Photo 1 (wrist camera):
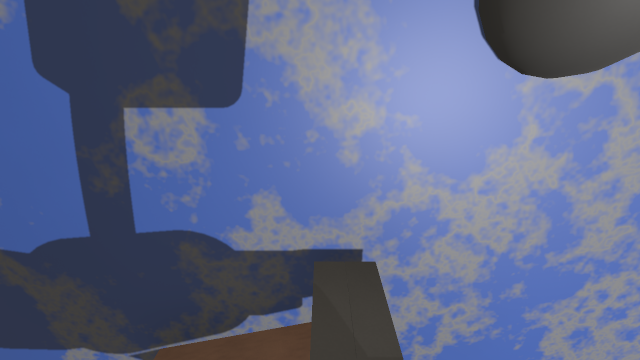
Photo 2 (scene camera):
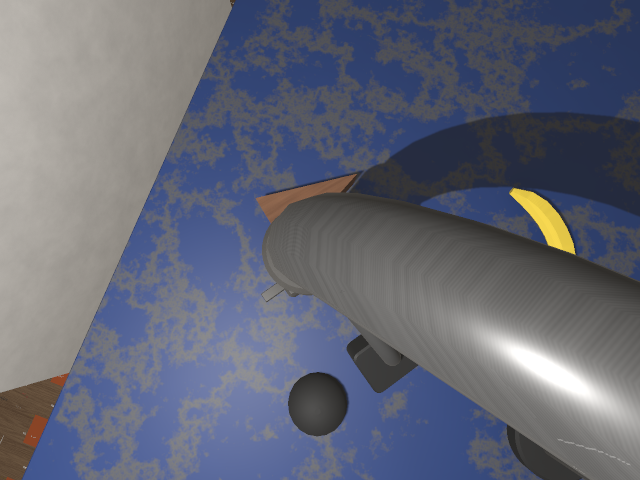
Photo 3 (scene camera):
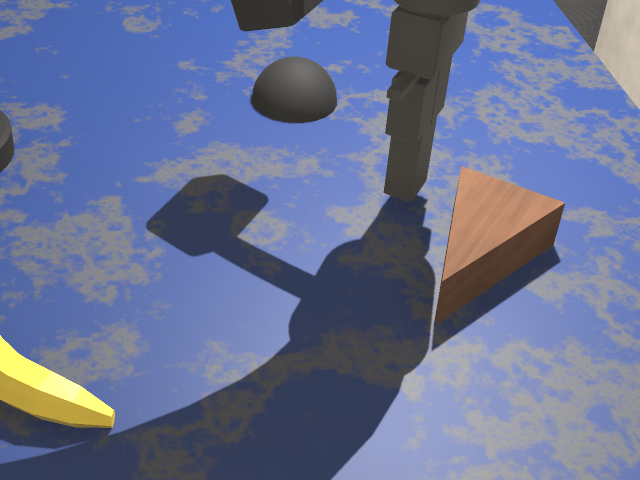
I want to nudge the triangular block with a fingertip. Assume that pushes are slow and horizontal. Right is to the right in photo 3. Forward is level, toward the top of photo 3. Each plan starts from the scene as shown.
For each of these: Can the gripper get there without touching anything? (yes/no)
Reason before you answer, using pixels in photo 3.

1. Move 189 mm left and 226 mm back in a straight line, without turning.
Path of the gripper's tip: (404, 188) to (44, 444)
Height above the table: 9 mm to 9 mm
After 244 mm, a finger hits the banana at (92, 395).
Answer: no

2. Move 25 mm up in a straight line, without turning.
Path of the gripper's tip: (404, 188) to (409, 157)
Height above the table: 9 mm to 34 mm
Nothing is in the way.
Answer: yes

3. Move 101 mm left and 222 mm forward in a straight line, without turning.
Path of the gripper's tip: (404, 188) to (266, 26)
Height above the table: 9 mm to 9 mm
After 105 mm, a finger hits the dome at (331, 98).
Answer: no

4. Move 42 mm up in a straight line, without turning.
Path of the gripper's tip: (404, 188) to (413, 134)
Height above the table: 9 mm to 52 mm
Nothing is in the way.
Answer: yes

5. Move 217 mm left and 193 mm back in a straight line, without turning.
Path of the gripper's tip: (404, 188) to (1, 390)
Height above the table: 9 mm to 9 mm
After 253 mm, a finger hits the banana at (34, 364).
Answer: no
